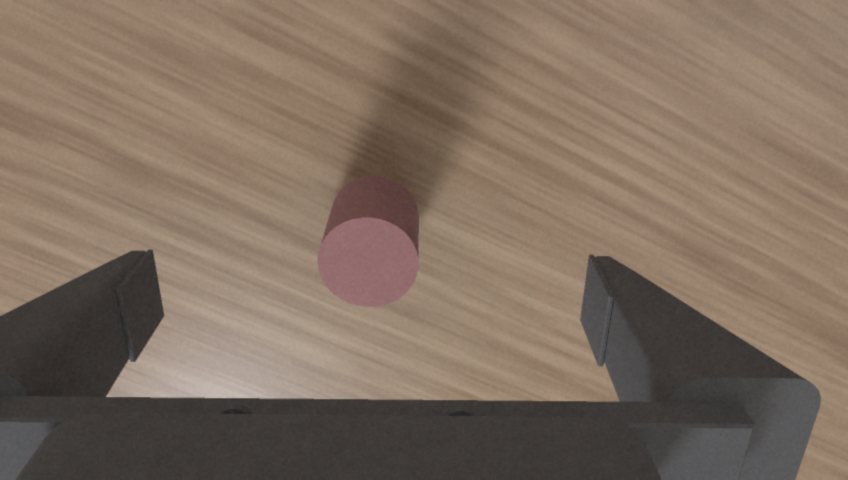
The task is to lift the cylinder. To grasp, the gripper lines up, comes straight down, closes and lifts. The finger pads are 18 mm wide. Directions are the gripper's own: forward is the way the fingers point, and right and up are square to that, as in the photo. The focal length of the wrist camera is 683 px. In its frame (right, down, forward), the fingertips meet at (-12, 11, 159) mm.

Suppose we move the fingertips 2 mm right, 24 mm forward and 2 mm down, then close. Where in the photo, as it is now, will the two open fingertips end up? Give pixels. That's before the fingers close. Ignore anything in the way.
(200, 245) and (571, 249)

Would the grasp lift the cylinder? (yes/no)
yes
